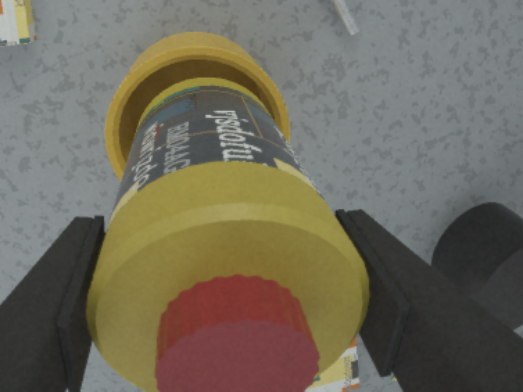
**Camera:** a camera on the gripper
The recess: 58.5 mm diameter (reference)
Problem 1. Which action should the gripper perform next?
It's lined up and straight, so push it straight in.
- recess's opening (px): (197, 138)
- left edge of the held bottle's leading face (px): (141, 149)
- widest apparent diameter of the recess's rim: 159 px
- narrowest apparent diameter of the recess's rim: 147 px
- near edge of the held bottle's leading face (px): (198, 82)
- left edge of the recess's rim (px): (118, 145)
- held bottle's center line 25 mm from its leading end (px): (209, 169)
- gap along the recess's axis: 0 mm
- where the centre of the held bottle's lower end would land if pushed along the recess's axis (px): (205, 142)
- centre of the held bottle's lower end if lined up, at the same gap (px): (197, 138)
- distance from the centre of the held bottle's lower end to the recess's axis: 3 mm
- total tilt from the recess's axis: 0°
